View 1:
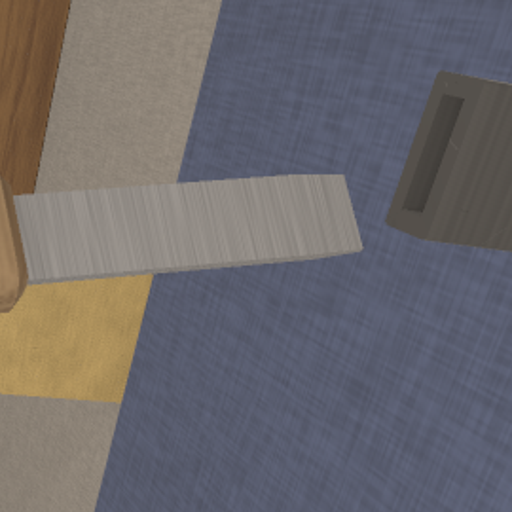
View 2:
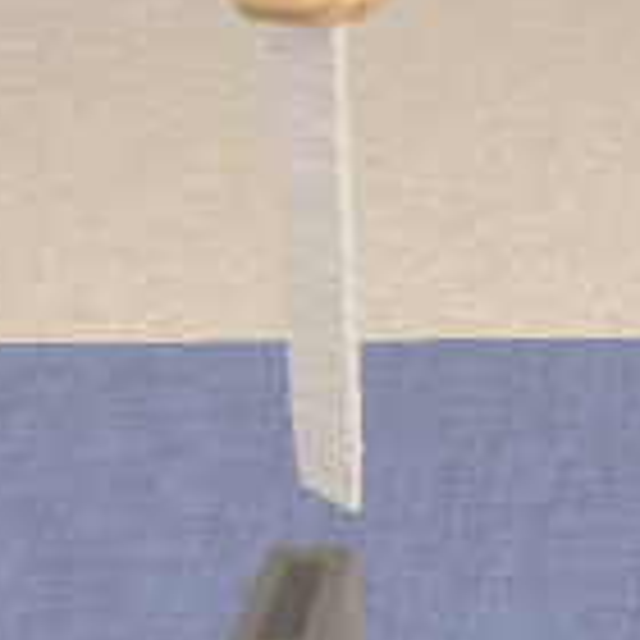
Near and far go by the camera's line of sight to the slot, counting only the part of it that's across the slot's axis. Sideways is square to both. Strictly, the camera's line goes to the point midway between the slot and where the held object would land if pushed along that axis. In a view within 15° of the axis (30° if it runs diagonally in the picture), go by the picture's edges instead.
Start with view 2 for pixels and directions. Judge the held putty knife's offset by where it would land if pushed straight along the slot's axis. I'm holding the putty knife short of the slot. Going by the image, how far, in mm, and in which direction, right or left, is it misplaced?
5.7 mm, right
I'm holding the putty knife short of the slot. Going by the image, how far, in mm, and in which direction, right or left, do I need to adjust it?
5.7 mm, left
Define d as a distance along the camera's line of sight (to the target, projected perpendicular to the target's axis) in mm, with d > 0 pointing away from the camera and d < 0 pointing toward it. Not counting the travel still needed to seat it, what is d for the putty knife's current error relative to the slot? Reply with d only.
8.9
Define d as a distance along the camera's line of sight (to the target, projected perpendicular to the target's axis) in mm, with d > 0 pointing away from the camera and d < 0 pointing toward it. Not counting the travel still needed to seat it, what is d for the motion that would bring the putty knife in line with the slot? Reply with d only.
-8.9
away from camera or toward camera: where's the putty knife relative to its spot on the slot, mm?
away from camera, 8.9 mm
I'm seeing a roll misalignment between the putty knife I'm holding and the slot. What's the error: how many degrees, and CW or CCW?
43° CCW
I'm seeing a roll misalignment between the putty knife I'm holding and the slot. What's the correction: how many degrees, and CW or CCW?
43° CW
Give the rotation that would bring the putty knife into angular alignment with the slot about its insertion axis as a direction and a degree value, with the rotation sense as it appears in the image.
clockwise 43 deg
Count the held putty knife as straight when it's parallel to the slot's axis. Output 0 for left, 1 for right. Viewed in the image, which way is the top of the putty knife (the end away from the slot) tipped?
1
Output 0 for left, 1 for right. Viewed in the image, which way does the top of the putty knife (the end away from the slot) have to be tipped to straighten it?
0
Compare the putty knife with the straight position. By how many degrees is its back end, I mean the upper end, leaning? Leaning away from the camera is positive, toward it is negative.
+10°
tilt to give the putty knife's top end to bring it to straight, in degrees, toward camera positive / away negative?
+10°
